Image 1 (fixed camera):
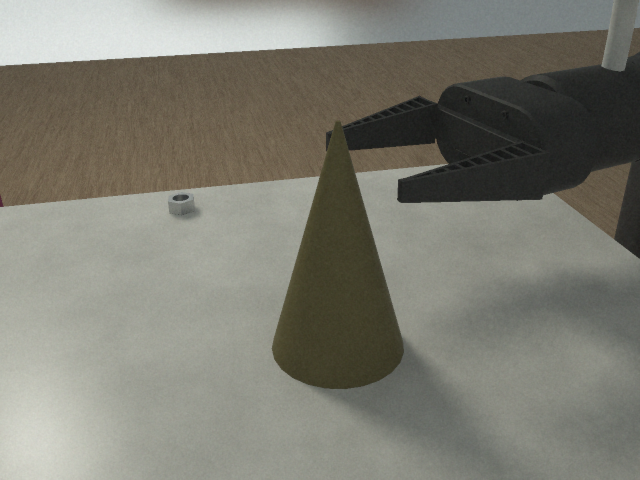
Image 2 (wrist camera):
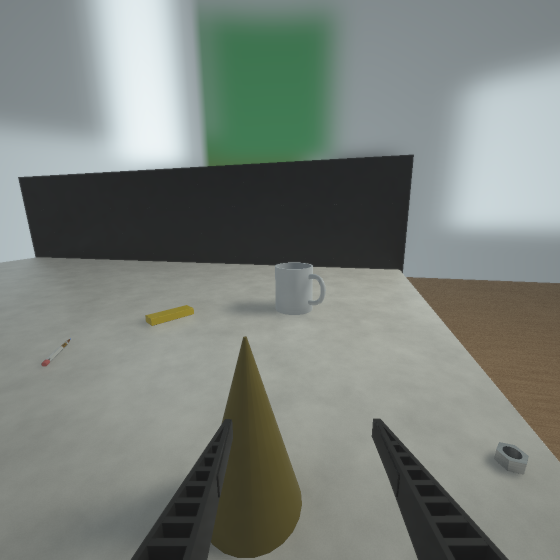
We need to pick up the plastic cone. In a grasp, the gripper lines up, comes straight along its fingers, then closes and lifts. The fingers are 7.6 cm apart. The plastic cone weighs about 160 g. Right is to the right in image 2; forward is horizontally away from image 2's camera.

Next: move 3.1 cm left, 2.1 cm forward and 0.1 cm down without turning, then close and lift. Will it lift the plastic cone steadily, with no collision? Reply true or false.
false
